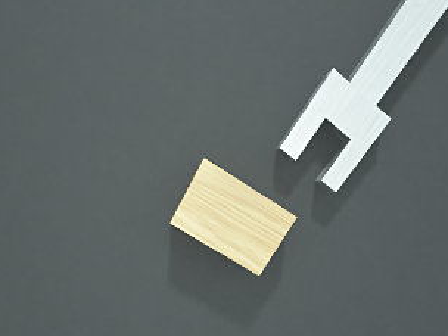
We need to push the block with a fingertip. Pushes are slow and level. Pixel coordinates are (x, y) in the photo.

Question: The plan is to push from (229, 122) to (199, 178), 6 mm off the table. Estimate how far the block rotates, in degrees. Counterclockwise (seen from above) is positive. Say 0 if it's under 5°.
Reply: 31
